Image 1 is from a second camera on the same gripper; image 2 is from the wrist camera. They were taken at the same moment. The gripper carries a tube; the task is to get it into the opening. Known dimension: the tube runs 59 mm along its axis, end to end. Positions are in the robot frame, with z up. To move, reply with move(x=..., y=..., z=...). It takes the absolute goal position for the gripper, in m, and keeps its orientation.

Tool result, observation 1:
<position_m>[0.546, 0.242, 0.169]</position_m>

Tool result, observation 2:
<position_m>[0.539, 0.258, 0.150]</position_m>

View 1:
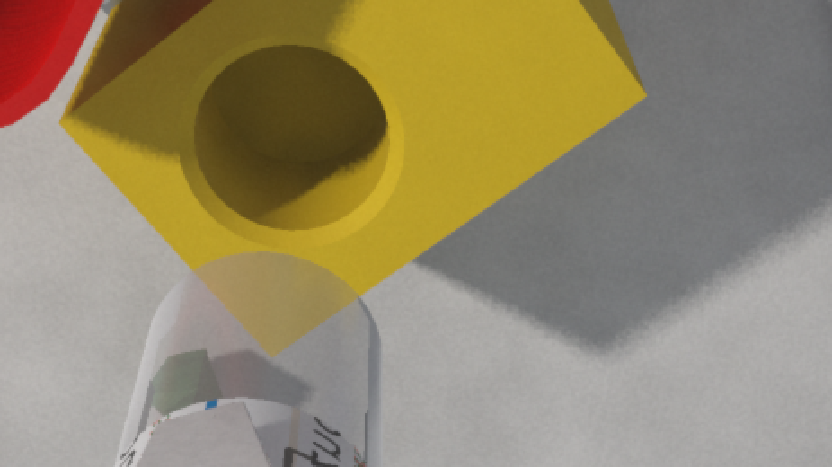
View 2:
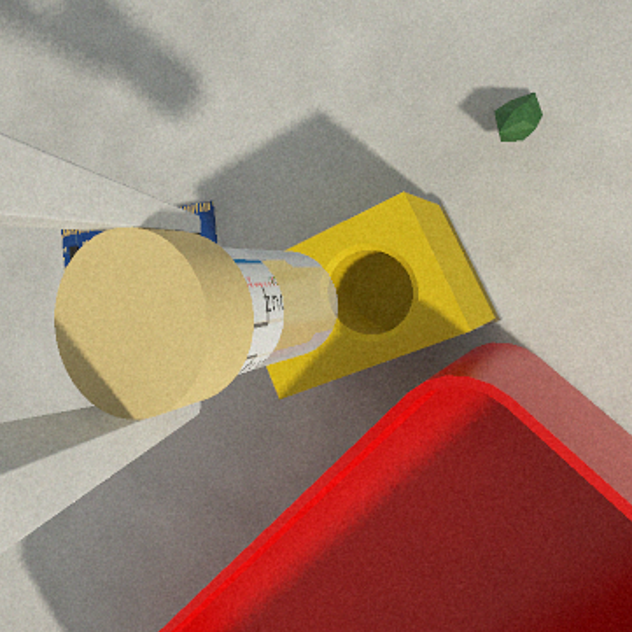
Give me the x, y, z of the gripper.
[0.539, 0.258, 0.150]

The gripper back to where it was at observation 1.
move(x=0.546, y=0.242, z=0.169)

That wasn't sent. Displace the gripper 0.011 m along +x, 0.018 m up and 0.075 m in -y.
move(x=0.550, y=0.183, z=0.168)
